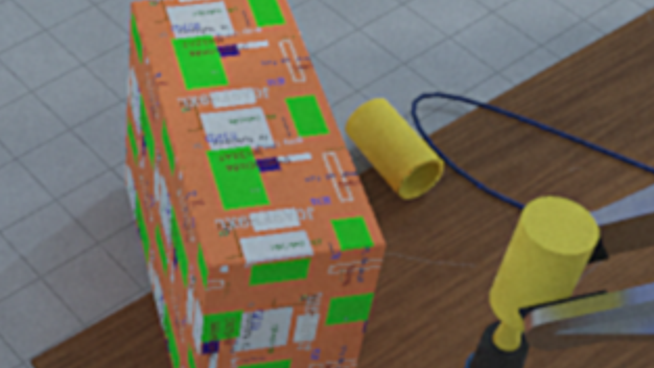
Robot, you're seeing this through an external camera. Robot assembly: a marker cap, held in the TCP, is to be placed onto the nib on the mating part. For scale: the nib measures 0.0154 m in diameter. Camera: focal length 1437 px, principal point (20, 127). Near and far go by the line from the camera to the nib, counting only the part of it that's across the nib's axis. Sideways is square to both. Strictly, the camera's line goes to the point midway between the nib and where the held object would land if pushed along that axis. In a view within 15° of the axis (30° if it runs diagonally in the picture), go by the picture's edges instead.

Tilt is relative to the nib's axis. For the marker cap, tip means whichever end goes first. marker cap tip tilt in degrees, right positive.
-2
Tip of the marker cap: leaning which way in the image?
Left
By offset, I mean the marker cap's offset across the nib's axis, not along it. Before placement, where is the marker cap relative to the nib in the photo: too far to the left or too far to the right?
It's too far to the right.
